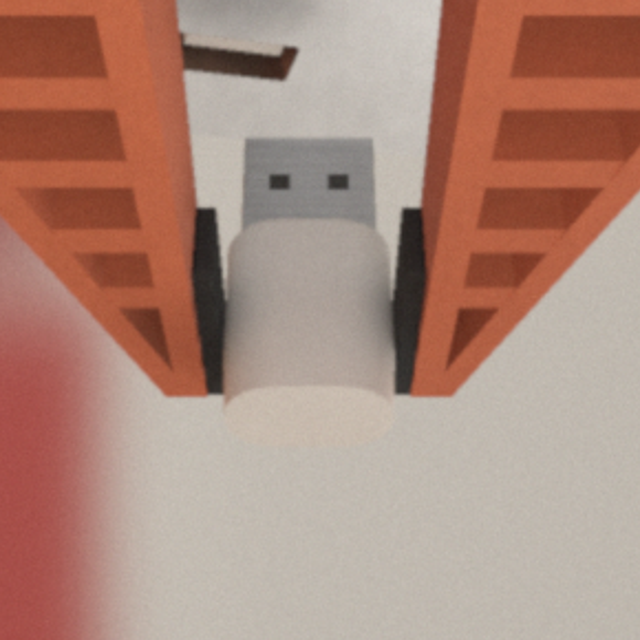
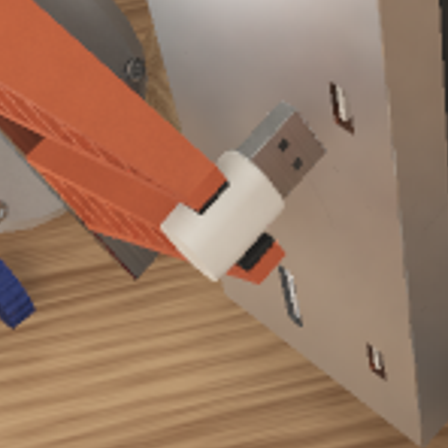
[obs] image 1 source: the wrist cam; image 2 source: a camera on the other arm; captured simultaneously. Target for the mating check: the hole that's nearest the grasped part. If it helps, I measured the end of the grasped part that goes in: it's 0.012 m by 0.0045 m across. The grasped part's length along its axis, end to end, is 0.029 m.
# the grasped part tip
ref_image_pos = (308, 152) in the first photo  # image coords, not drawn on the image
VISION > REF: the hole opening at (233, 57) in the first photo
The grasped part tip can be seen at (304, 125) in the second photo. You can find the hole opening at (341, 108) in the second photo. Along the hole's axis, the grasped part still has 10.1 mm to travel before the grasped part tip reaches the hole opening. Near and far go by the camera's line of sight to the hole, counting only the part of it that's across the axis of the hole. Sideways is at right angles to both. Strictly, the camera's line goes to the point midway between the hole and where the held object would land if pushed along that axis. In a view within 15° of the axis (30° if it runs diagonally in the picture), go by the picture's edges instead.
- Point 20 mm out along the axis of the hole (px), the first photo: (263, 227)
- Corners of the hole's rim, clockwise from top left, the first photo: (176, 31), (300, 47), (285, 81), (165, 67)
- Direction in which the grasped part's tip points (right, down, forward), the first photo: [0.00, -0.85, 0.53]
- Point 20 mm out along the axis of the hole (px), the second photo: (264, 182)
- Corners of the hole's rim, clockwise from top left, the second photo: (328, 80), (349, 93), (354, 136), (334, 123)
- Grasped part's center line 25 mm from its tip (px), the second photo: (205, 235)
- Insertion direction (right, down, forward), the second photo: [0.66, -0.57, 0.49]
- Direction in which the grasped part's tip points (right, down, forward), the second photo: [0.64, -0.68, 0.35]
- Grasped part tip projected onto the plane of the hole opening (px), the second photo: (343, 89)
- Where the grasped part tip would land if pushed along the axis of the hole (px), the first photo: (292, 72)
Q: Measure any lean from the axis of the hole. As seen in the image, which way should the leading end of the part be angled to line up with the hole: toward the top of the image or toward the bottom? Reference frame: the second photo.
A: bottom
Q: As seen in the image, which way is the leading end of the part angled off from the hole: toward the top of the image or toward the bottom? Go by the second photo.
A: top
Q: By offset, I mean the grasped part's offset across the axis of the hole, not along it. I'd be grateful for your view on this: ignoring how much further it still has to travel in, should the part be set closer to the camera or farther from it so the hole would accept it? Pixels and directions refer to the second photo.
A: farther
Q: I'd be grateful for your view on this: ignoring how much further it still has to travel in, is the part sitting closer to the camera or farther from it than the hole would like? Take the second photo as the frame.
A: closer
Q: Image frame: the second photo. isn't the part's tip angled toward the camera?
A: yes
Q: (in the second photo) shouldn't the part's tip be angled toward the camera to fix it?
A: no
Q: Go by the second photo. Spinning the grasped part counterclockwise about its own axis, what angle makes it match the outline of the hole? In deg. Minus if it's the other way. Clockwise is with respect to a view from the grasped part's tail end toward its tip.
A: -19.0
